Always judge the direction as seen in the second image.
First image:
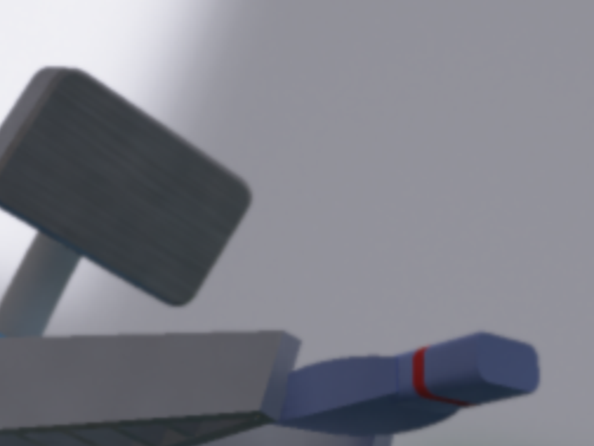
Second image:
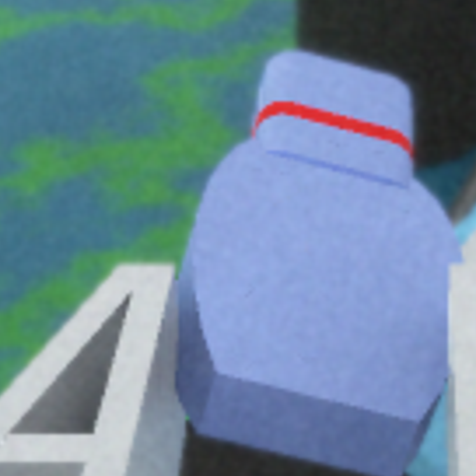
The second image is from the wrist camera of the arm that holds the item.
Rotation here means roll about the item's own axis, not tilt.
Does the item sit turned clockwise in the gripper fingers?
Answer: Yes
